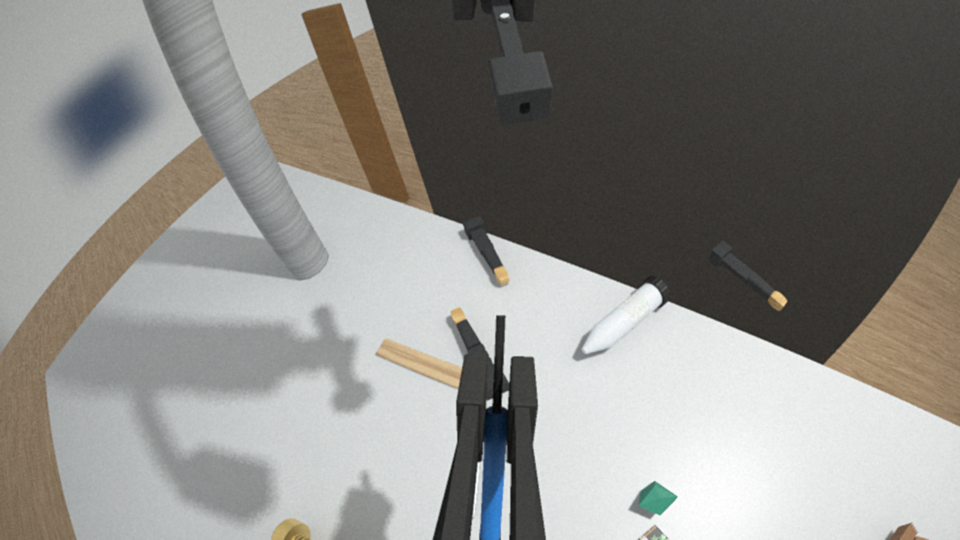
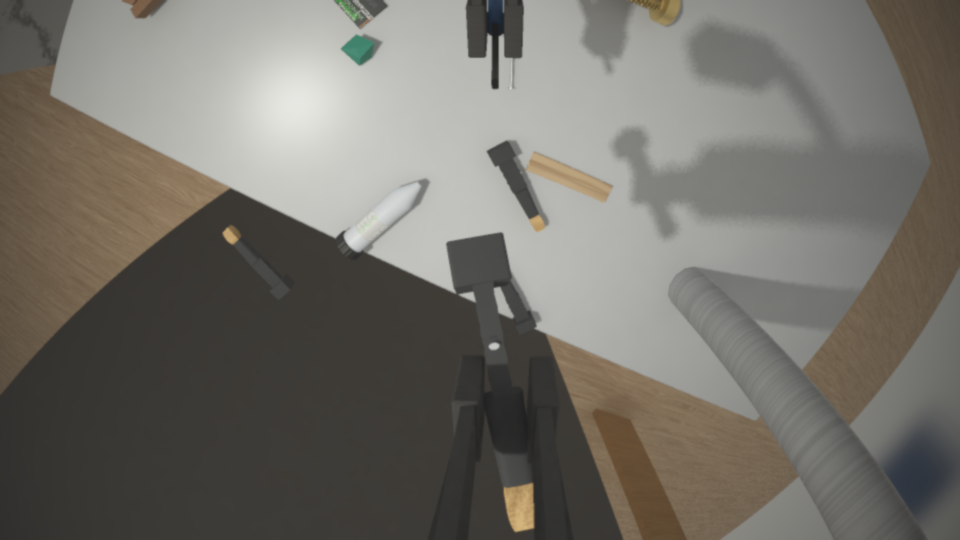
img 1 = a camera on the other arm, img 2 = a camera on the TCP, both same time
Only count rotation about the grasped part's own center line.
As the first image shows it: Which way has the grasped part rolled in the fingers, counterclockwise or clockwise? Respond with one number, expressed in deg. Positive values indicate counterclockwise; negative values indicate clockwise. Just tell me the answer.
4
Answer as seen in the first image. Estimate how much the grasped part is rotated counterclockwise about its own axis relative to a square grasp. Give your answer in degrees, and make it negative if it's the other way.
4
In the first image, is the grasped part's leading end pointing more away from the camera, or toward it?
toward
